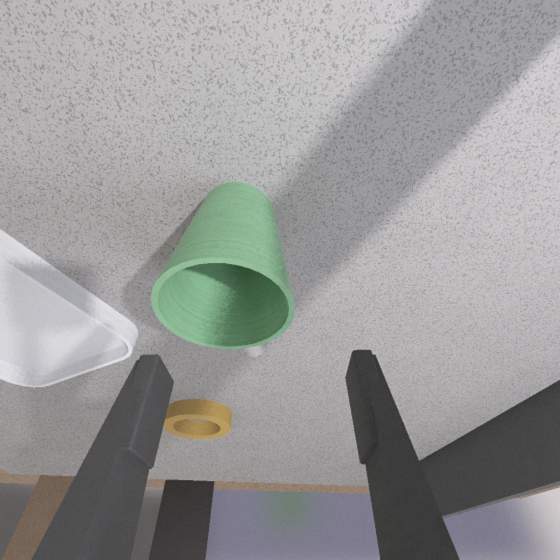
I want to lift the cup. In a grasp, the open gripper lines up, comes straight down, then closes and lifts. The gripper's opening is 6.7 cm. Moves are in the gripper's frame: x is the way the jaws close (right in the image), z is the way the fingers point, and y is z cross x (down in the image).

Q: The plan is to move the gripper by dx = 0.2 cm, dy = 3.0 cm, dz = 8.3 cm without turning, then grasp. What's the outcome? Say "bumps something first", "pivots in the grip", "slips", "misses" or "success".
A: success

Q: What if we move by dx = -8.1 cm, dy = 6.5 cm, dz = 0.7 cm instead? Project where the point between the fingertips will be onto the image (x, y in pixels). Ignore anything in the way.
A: [115, 419]

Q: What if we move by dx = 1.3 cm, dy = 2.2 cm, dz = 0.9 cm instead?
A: [291, 371]

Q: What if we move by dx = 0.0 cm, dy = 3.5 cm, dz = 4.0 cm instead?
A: [265, 331]

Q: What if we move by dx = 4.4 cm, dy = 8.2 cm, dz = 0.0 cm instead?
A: [347, 439]

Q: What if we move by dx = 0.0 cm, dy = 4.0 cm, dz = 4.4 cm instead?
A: [266, 331]

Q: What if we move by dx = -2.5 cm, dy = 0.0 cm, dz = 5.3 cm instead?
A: [211, 269]

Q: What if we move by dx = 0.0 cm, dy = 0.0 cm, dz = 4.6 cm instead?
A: [261, 278]

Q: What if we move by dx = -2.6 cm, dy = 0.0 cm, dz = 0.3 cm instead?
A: [189, 360]
